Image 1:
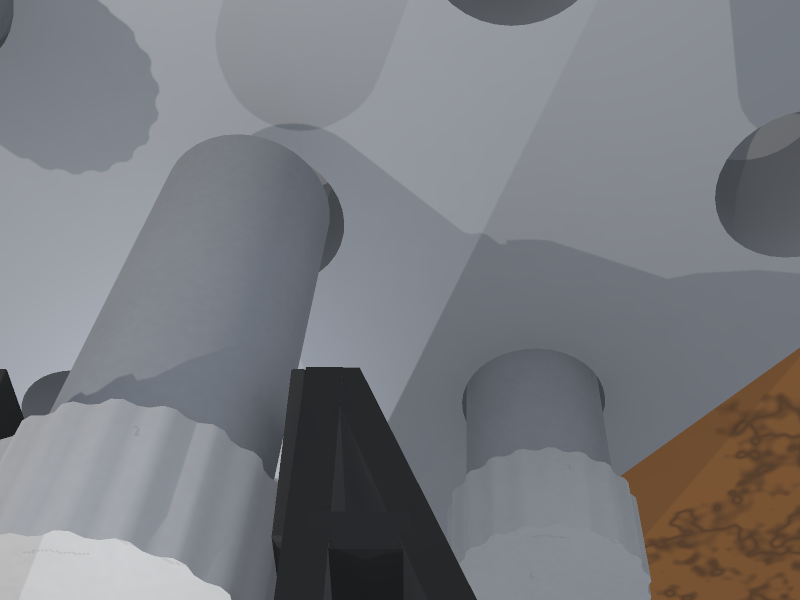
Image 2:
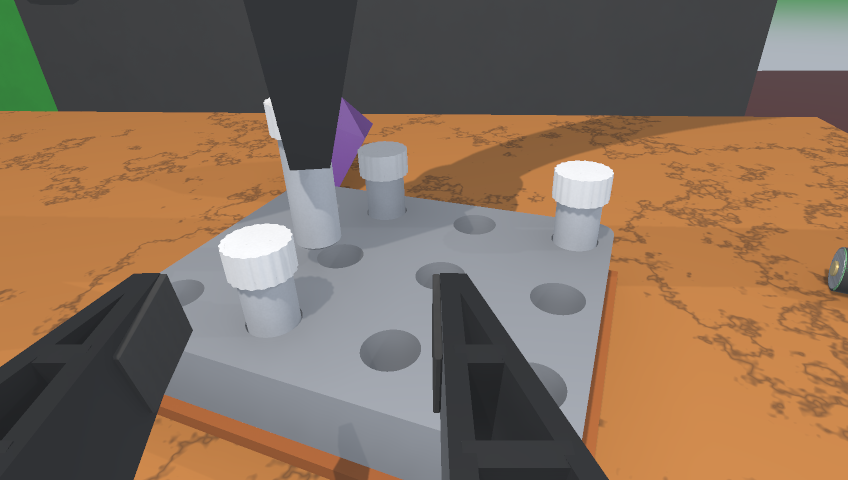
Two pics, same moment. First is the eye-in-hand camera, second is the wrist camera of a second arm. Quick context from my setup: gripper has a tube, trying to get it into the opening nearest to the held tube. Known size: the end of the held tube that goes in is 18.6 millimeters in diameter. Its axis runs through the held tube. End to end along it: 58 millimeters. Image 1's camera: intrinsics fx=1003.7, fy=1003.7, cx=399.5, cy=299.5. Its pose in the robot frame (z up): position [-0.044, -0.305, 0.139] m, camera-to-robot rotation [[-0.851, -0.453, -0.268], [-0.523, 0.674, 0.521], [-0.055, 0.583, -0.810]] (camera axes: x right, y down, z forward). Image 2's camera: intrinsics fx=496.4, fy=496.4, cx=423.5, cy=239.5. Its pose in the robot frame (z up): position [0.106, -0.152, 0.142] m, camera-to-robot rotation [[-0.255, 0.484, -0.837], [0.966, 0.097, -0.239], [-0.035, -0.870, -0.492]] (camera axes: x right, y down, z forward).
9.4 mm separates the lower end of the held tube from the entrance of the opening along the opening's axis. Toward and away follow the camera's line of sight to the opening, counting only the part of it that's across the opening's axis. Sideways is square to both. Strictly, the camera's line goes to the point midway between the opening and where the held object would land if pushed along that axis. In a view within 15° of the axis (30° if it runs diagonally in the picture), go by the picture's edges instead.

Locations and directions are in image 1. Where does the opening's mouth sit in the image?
x=265, y=220
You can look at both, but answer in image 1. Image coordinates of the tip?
x=248, y=205
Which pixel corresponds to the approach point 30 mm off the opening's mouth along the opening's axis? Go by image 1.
x=216, y=375
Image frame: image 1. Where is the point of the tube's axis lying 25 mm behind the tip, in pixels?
x=201, y=341
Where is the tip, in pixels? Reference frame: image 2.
x=319, y=239
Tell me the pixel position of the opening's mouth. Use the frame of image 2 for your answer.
x=340, y=255
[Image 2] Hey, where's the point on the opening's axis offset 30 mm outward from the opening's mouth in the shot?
x=331, y=191
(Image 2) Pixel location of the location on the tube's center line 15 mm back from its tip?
x=314, y=207
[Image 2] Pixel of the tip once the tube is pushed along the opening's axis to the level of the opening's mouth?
x=322, y=258
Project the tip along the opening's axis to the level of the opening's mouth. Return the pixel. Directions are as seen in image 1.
x=262, y=165
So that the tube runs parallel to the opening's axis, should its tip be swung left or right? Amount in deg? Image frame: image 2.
0 degrees
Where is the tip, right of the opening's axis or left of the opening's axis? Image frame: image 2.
left
